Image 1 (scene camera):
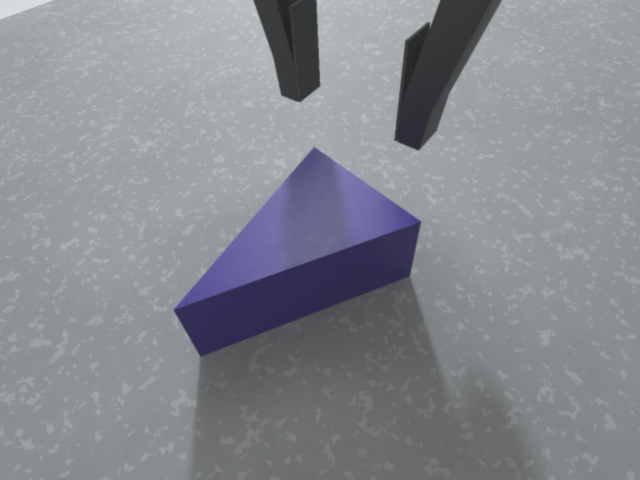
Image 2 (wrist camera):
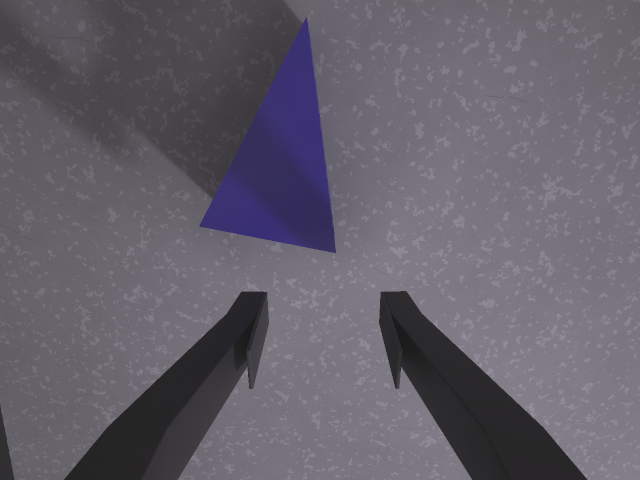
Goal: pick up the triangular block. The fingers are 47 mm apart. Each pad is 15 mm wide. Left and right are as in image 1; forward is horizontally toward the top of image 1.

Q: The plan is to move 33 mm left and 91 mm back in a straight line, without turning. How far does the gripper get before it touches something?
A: All the way
